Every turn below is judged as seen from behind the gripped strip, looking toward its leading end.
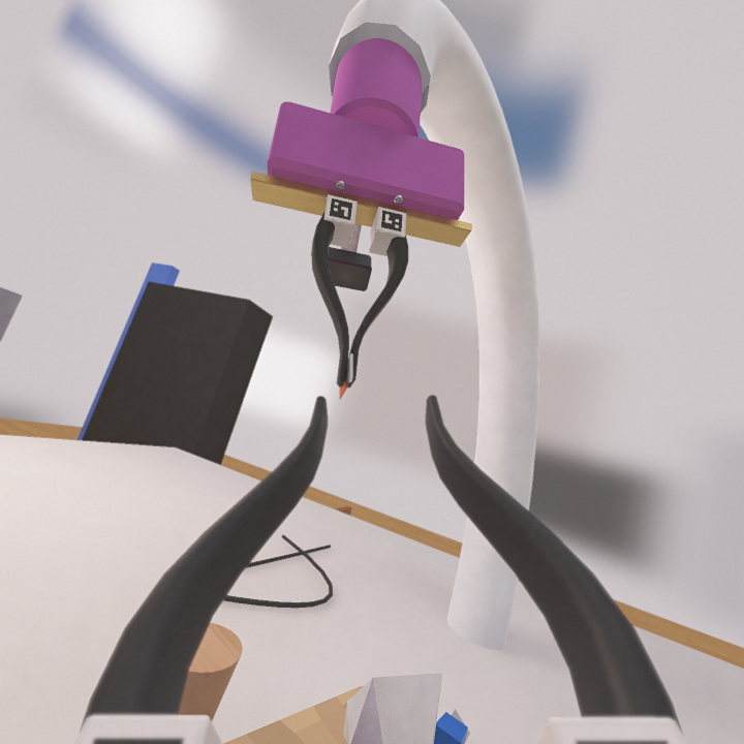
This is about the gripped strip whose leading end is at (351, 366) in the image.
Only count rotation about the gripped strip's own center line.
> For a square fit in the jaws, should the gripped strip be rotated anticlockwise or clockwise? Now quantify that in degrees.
Anticlockwise, 5°
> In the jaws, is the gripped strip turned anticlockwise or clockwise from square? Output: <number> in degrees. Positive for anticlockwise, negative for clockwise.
-5
